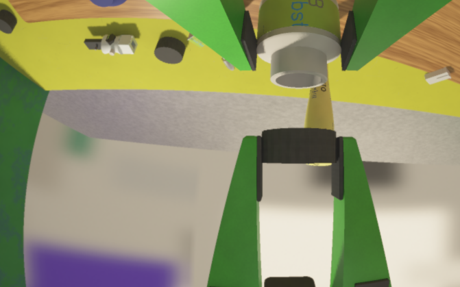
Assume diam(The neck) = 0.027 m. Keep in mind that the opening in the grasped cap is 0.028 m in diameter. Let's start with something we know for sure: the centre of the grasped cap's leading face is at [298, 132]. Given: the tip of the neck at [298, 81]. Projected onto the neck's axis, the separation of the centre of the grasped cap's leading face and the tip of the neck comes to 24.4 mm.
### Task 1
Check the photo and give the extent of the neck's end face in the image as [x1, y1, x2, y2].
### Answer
[271, 71, 326, 88]

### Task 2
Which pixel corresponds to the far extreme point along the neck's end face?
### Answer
[298, 88]

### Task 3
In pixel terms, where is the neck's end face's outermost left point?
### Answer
[271, 81]

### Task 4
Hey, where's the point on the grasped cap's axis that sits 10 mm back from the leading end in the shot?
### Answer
[298, 154]

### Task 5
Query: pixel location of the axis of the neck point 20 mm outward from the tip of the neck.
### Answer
[298, 122]

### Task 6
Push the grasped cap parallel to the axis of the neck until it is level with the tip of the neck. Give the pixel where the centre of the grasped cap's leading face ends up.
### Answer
[298, 81]
